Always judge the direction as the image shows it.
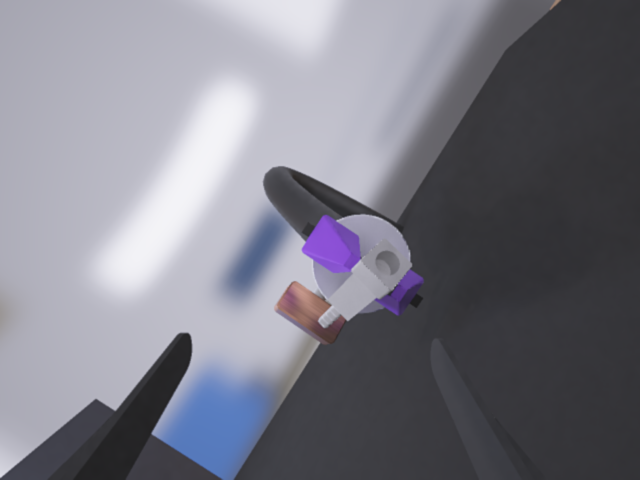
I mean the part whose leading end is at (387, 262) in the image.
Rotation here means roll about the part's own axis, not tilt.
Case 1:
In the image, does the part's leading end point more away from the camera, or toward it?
Toward

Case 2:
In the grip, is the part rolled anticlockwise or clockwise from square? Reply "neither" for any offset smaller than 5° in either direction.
Clockwise

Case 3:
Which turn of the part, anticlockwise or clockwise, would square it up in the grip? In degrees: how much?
Anticlockwise, 16°
